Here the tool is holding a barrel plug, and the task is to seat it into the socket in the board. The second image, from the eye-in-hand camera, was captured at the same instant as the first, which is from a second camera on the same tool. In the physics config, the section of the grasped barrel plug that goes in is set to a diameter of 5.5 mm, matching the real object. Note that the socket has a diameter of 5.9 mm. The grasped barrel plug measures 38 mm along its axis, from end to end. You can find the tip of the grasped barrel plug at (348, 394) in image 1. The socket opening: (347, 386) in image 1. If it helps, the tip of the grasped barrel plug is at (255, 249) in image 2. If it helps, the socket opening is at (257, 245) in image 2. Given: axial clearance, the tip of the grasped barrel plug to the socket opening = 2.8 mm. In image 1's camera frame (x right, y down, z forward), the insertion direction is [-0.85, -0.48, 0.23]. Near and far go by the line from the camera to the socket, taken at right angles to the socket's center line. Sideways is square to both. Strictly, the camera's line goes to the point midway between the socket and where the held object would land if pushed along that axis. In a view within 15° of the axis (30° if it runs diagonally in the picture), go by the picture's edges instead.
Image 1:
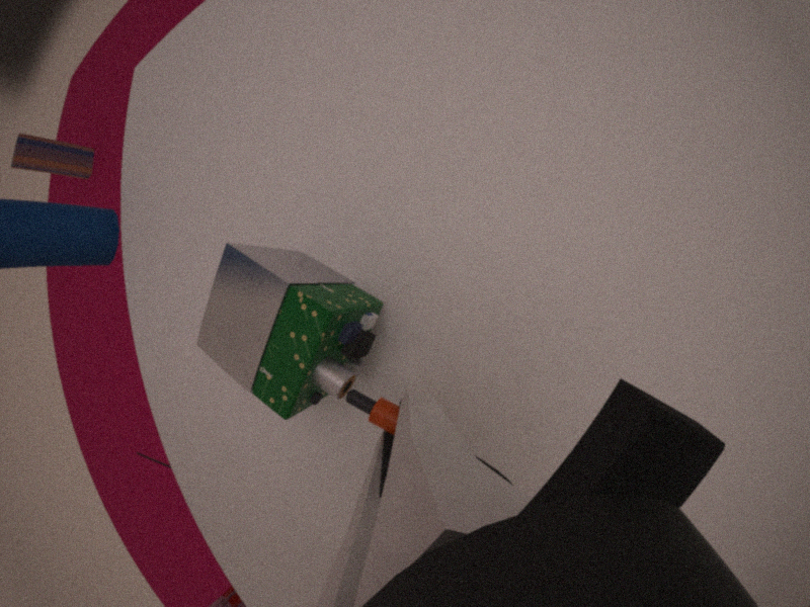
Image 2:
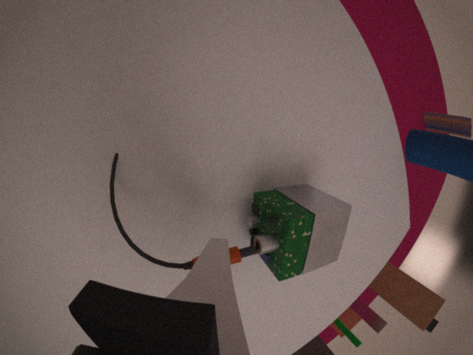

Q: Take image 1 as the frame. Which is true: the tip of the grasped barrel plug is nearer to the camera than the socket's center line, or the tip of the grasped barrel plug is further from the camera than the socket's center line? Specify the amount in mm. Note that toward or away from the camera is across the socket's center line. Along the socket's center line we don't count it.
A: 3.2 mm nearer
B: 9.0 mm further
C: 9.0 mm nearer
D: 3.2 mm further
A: A
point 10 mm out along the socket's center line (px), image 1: (369, 401)
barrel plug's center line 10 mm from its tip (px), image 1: (372, 408)
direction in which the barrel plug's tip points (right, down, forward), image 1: [-0.88, -0.40, 0.25]
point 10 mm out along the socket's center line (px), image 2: (242, 248)
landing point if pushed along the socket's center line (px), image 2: (260, 248)
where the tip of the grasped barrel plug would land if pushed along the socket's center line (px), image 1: (342, 390)

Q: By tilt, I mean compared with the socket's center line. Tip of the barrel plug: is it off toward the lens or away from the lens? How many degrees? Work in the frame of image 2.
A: Toward the lens, 3°
